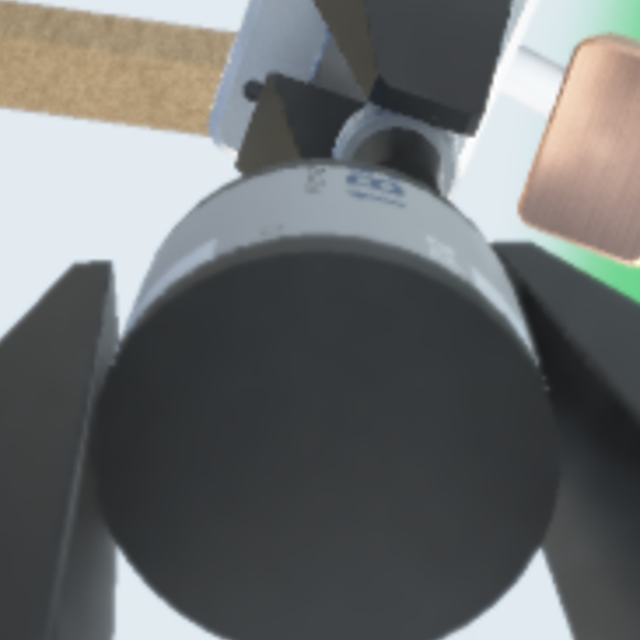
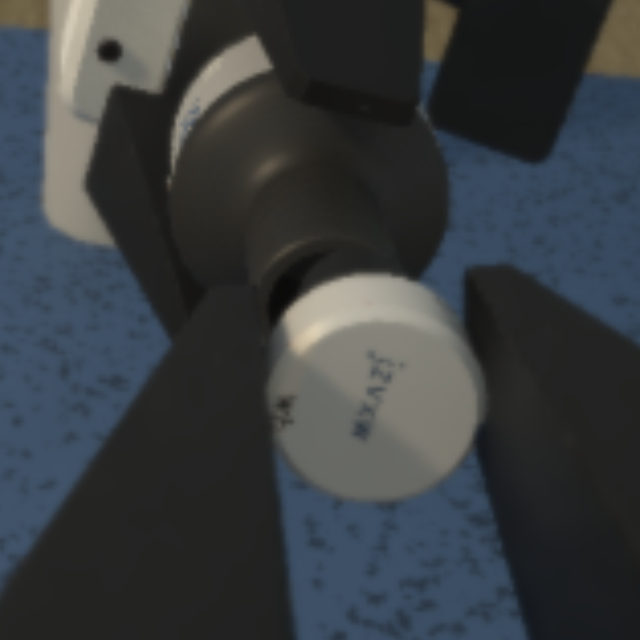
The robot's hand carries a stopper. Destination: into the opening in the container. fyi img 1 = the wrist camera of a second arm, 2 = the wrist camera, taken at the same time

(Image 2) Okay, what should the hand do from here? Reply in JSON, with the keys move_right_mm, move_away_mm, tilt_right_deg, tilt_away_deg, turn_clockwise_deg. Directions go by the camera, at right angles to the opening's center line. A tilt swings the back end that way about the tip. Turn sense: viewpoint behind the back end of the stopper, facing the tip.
{"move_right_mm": -3.0, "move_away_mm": 9.9, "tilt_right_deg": 1, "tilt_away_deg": 3, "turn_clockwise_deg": 0}

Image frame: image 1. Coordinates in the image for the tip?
(396, 200)

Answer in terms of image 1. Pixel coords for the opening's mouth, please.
(326, 233)

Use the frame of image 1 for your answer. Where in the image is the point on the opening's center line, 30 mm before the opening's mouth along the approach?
(327, 167)

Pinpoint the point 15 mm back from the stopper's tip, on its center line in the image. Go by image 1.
(395, 173)

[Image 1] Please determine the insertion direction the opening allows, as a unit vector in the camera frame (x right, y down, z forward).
[-0.13, 0.34, -0.93]

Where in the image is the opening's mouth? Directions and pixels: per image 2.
(329, 308)

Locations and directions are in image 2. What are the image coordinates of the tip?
(355, 303)

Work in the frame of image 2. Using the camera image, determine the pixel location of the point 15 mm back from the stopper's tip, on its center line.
(367, 363)

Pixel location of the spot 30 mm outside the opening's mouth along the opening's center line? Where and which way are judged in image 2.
(353, 434)

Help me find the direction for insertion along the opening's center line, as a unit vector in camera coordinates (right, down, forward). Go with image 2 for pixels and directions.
[-0.01, -0.40, 0.92]

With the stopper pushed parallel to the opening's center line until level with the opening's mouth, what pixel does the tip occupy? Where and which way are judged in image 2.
(339, 230)

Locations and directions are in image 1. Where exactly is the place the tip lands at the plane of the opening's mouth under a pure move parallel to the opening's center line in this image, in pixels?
(403, 248)
